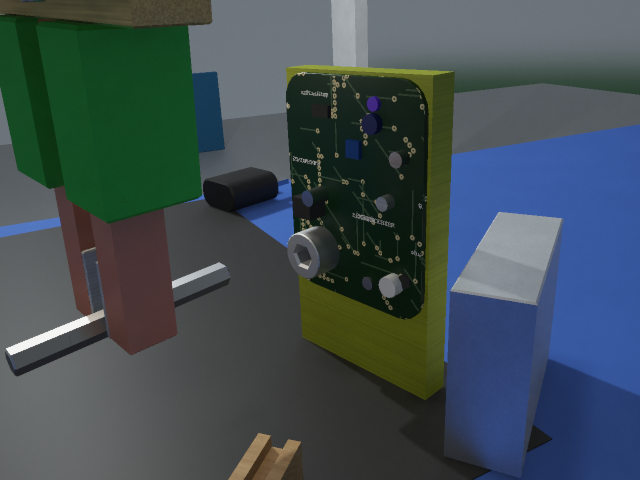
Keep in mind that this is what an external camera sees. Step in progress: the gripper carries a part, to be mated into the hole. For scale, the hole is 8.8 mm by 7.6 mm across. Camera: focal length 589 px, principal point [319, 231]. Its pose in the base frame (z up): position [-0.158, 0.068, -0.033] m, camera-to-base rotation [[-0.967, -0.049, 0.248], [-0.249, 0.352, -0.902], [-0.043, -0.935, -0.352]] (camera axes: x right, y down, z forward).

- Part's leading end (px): [224, 272]
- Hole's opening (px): [302, 256]
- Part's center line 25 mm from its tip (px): [160, 299]
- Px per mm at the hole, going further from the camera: 1.6
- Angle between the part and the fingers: 93 degrees
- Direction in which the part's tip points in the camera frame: [0.73, -0.31, 0.60]
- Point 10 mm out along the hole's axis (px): [283, 264]
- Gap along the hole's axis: 35.2 mm
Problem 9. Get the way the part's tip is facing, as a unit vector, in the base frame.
[-0.55, -0.84, 0.04]
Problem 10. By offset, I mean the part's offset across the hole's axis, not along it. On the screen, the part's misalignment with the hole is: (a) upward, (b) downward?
(a) upward
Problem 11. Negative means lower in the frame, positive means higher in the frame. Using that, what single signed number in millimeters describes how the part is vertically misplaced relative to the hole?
+5.0 mm
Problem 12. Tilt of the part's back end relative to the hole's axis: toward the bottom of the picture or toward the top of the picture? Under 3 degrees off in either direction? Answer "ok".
ok
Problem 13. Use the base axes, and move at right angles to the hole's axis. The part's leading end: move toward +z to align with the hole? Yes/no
No
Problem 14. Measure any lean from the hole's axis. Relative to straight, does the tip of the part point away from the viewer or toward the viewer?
toward
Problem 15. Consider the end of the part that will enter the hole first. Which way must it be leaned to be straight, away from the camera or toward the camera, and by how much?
Away from the camera, 3°
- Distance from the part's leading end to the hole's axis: 5.1 mm
